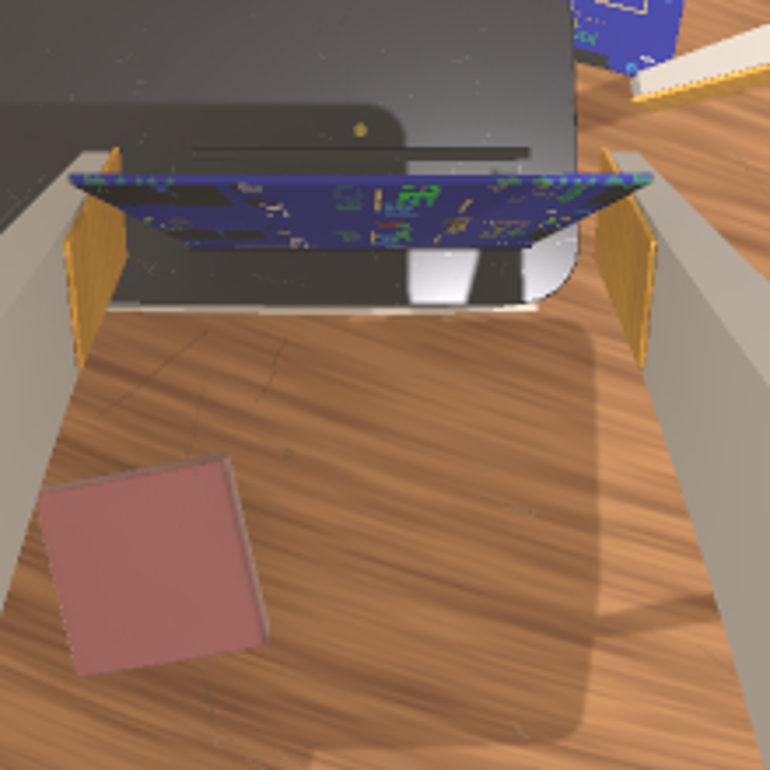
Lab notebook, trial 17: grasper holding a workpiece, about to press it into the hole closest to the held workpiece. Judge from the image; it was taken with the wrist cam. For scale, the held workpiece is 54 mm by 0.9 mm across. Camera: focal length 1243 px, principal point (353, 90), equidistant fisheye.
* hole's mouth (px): (360, 243)
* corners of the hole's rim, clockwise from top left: (197, 239), (523, 238), (524, 246), (197, 247)
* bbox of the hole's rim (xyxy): [197, 238, 524, 247]
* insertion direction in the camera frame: [0.01, 0.19, 0.98]
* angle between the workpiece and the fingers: 28°
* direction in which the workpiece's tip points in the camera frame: [0.01, 0.19, 0.98]

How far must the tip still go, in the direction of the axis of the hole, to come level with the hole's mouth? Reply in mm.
Unclear when looking along the axis: roughly 0 to 14 mm. A side view would settle it.
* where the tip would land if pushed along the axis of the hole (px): (360, 245)

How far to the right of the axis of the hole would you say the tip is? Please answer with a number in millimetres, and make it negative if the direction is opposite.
0.0

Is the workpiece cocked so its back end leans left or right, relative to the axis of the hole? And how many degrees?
0°
